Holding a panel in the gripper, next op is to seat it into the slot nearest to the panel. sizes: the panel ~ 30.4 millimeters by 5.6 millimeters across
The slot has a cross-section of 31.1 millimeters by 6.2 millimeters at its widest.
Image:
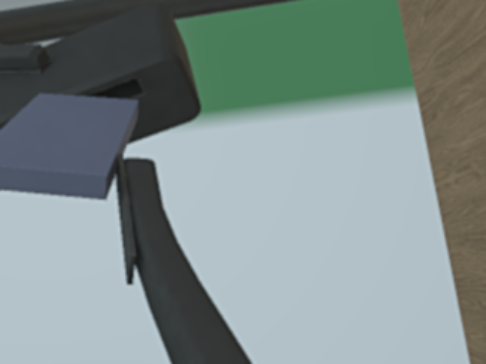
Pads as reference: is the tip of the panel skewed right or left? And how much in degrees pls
right, 11 degrees

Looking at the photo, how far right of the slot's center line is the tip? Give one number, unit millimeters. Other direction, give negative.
-2.8

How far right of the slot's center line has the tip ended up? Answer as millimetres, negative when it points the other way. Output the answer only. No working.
-2.8

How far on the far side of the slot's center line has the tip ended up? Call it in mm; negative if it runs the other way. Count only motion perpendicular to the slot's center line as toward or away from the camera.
-10.1

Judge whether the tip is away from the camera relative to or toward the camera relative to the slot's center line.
toward

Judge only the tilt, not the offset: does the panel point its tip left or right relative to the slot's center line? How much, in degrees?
right, 8 degrees

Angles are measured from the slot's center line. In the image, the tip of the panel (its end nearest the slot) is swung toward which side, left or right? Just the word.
right

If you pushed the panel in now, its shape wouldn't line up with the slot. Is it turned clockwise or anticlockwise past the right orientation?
It's turned clockwise past it.

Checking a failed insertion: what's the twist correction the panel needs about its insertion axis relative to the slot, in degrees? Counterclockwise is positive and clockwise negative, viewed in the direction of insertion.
25°

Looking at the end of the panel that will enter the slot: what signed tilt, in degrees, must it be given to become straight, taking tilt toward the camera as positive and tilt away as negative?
19°

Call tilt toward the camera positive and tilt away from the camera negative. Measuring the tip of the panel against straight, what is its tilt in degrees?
-19°
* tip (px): (88, 105)
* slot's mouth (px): (96, 102)
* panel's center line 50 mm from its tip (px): (58, 148)
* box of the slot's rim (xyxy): [50, 78, 143, 126]
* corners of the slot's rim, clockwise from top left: (50, 111), (136, 78), (143, 93), (58, 126)
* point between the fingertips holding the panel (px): (45, 165)
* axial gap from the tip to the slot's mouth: 18.3 mm
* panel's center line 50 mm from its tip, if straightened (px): (89, 208)
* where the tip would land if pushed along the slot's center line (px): (87, 76)
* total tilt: 21 degrees
